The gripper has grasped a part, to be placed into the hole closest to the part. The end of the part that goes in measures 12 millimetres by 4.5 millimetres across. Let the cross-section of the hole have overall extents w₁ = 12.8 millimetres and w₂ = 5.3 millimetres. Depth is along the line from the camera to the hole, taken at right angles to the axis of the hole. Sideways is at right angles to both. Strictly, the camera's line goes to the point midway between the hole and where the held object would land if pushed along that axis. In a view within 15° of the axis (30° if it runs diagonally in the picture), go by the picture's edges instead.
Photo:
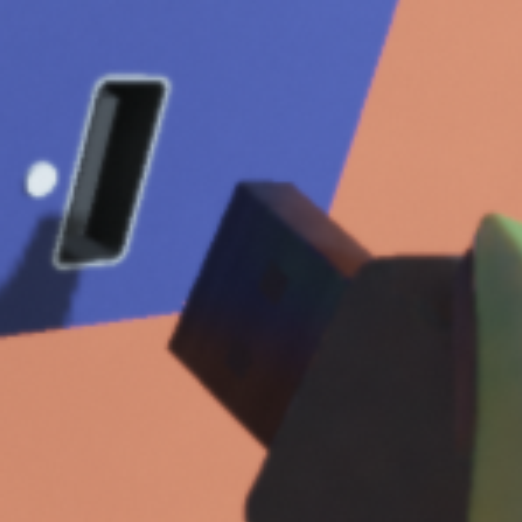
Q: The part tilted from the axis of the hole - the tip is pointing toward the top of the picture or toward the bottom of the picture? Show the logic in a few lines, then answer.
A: Tip at (226, 265)
20 mm back along its center line: (445, 473)
If it were straight, that would be at (459, 448)
The difference has a component of 28.2 px toward the bottom of the picture
At about 18.62 px/mm, that's 28.2 / 18.62 = 1.5 mm
Its tail end leans asin(1.5 / 20) = 4° that way, so its tip points toward the top of the picture
Answer: Up
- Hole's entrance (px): (110, 174)
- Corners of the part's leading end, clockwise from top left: (235, 177), (291, 179), (217, 344), (162, 348)
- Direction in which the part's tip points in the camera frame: [-0.66, -0.61, 0.45]
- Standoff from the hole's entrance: 11.7 mm
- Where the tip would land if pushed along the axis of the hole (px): (110, 174)
